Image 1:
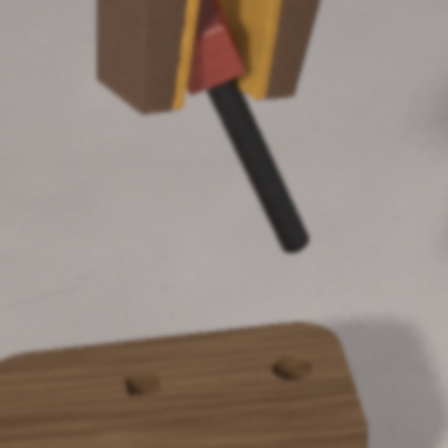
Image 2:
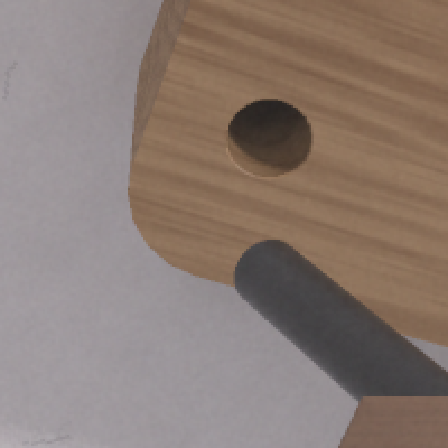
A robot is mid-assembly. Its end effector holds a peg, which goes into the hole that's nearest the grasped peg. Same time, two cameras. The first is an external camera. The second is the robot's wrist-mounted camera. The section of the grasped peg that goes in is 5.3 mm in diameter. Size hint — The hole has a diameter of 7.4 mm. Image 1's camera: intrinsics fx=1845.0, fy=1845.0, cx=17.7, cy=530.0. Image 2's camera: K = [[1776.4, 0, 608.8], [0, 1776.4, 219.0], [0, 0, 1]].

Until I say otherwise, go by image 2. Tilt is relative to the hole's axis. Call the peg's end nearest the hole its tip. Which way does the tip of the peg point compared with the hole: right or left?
Left

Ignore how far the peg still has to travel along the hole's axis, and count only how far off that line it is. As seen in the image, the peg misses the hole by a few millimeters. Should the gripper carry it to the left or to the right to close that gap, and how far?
To the right, 1.2 mm

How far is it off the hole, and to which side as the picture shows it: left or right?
1.2 mm to the left

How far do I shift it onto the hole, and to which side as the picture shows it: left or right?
1.2 mm to the right
